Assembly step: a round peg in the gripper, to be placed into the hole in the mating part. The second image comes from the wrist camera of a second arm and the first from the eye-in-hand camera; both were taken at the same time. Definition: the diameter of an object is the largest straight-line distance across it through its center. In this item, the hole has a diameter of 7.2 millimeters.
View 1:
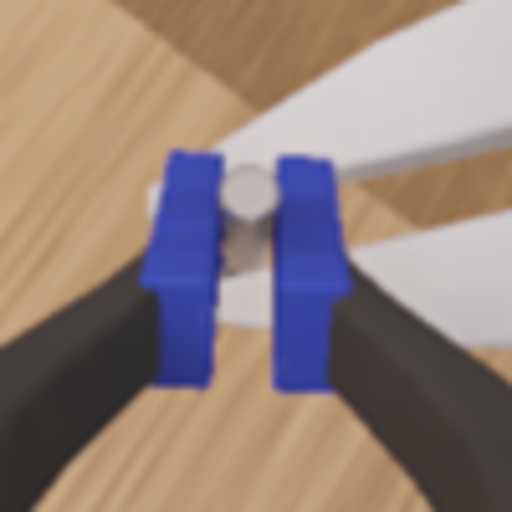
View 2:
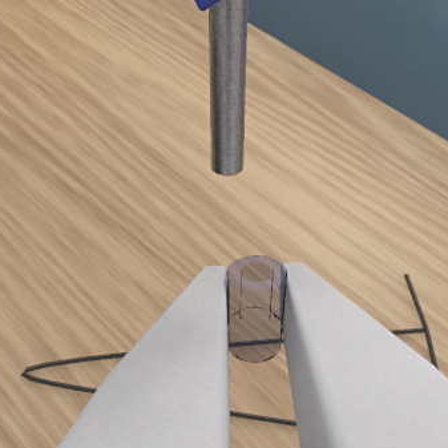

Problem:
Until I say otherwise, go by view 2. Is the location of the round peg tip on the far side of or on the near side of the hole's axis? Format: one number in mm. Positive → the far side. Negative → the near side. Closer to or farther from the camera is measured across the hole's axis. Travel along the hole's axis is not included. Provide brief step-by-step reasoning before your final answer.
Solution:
Tip at (227, 170), hole at (257, 271)
Gap along the axis ≈ 25.7 mm
Pushed straight in, it lands at (227, 280)
Its miss has a component of 9.7 px to the near side
Scale that way ≈ 2.74 px/mm
Offset = 9.7 / 2.74 = 3.5 mm
Answer: -3.5
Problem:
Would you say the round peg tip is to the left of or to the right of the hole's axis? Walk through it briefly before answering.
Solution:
Tip at (227, 170), hole at (257, 271)
Gap along the axis ≈ 25.7 mm
Pushed straight in, it lands at (227, 280)
Its miss has a component of 29.3 px left
Scale that way ≈ 4.57 px/mm
Offset = 29.3 / 4.57 = 6.4 mm
Answer: Left
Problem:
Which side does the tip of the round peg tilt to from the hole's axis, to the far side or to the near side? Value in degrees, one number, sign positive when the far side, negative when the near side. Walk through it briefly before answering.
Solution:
If it were straight, the round peg would be seen about 64° from end-on
It's seen about 66° from end-on
Its back end leans 66 - 64 = 2° to the far side, so its tip points to the near side
Answer: -2
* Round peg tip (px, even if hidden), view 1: (246, 255)
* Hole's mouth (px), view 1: (215, 237)
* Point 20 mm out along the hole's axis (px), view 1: (216, 222)
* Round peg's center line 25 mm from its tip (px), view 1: (247, 236)
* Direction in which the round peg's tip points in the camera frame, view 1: [-0.05, 0.27, 0.96]
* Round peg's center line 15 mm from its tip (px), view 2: (227, 84)
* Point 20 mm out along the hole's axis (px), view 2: (260, 189)
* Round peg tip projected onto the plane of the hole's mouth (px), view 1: (241, 270)
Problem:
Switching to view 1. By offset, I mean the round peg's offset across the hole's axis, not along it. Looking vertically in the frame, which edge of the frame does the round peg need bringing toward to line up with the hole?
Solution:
The top edge
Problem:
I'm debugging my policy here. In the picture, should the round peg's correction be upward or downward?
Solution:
Upward
